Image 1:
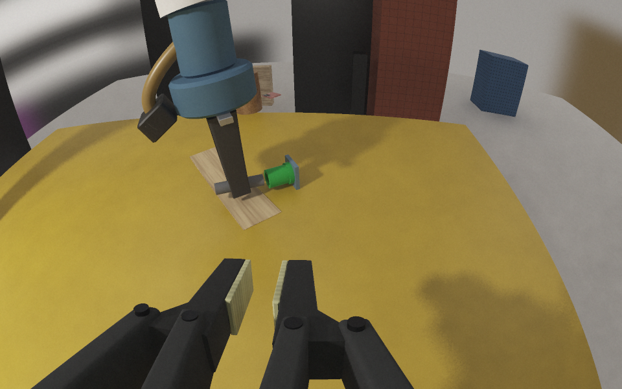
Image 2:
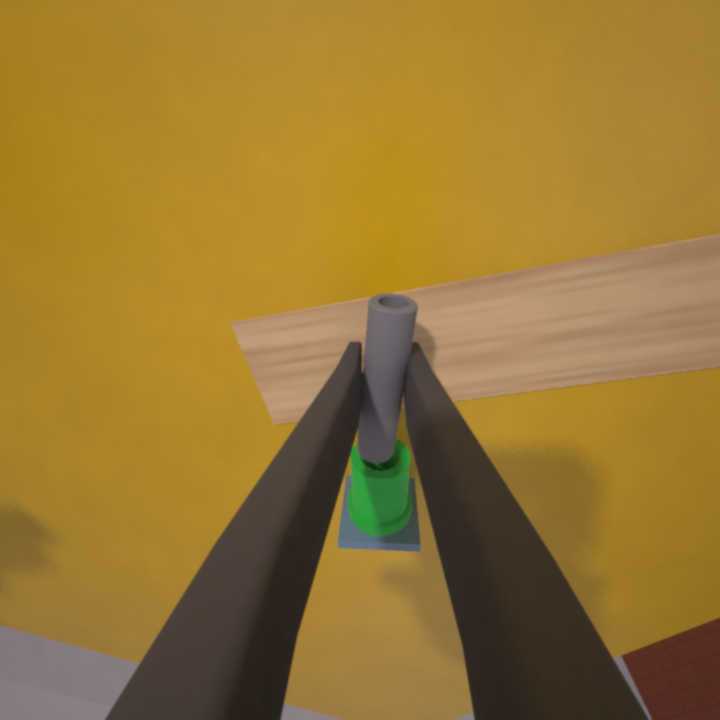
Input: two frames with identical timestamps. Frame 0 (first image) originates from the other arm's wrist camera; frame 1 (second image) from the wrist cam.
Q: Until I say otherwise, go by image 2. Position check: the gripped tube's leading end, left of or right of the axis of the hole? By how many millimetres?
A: Left, 1.9 mm

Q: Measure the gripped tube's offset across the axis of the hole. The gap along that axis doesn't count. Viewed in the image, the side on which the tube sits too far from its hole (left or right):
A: Left

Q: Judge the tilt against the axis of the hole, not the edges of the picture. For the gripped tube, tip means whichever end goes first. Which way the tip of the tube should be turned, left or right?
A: It should be turned to the right.

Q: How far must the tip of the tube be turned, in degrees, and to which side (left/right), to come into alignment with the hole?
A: 5 degrees, right

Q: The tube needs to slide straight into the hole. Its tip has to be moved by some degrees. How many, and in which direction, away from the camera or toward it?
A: 3 degrees, toward the camera.

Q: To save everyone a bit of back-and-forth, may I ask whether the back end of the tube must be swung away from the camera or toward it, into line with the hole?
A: Away

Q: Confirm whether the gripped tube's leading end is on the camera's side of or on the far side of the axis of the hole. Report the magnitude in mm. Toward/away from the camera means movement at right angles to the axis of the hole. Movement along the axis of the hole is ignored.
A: Camera's side, 2.2 mm

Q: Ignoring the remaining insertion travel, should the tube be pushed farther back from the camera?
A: Yes.

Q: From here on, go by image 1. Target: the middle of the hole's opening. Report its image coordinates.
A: [267, 179]

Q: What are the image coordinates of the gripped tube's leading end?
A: [262, 179]

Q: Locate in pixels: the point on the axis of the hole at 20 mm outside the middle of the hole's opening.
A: [251, 183]

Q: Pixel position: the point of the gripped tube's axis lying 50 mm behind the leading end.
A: [220, 188]

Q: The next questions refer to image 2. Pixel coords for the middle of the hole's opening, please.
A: [380, 455]

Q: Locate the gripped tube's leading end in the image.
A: [375, 448]

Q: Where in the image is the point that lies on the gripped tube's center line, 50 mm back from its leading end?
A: [390, 324]

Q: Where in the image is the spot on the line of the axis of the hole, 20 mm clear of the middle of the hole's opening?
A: [380, 413]

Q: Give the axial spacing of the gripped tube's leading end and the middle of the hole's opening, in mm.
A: 5.6 mm

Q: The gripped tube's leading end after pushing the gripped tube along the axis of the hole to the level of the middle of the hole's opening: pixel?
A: [375, 459]

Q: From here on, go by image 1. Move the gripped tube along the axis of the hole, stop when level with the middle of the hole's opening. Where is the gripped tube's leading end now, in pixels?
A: [267, 178]

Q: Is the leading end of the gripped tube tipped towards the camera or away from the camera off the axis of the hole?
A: Towards

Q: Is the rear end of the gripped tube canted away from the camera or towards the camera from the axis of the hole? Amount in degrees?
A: Away, 3°

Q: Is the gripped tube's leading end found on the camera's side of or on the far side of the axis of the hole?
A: Camera's side
